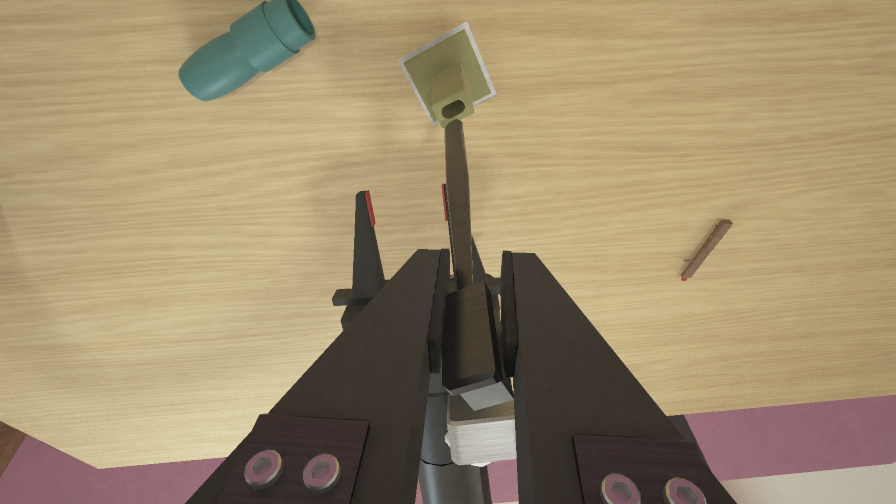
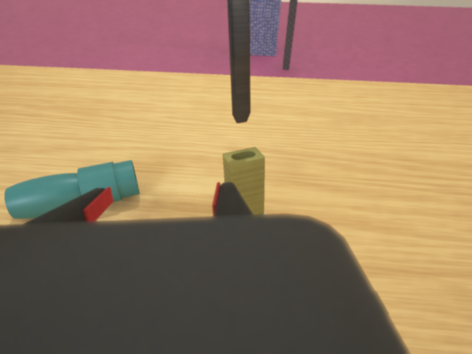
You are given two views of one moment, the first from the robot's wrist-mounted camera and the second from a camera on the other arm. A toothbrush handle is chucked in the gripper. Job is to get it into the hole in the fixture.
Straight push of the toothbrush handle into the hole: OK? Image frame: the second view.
Yes. It's lined up and straight, so slide it straight in.
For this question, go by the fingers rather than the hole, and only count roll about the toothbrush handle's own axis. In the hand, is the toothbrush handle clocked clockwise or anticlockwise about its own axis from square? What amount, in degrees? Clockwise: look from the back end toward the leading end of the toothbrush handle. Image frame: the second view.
anticlockwise, 26°
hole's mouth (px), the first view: (453, 109)
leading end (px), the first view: (453, 122)
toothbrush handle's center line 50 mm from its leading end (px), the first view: (457, 177)
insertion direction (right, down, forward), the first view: [-0.02, -0.62, 0.78]
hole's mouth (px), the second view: (243, 155)
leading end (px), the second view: (241, 121)
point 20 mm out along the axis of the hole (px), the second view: (242, 115)
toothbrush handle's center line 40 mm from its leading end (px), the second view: (239, 21)
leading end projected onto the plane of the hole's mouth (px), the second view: (242, 155)
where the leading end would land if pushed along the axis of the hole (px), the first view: (452, 109)
